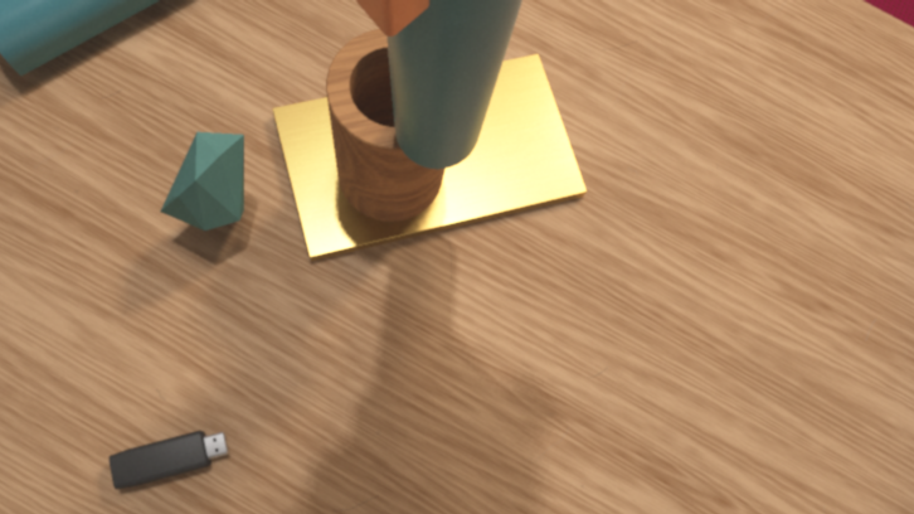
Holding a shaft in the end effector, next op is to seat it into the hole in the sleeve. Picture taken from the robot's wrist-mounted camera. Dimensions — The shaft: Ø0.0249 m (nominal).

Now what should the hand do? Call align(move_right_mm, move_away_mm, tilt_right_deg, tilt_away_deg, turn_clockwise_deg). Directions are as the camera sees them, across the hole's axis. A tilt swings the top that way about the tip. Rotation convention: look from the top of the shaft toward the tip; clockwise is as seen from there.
align(-13.9, 14.4, 2, 12, 0)
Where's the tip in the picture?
(437,126)
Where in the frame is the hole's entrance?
(394,86)
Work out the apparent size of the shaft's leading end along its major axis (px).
86
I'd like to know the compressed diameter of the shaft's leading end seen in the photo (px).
85
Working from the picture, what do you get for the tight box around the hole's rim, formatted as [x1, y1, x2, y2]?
[349, 46, 439, 127]
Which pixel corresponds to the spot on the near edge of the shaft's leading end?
(433,168)
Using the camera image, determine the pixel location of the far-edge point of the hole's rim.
(399,47)
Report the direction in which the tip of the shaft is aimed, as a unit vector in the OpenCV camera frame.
[-0.01, 0.01, 1.00]
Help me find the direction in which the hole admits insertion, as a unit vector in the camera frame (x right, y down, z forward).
[-0.07, 0.20, 0.98]
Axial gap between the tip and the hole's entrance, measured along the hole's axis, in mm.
5 mm
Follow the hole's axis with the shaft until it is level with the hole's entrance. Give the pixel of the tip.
(436,135)
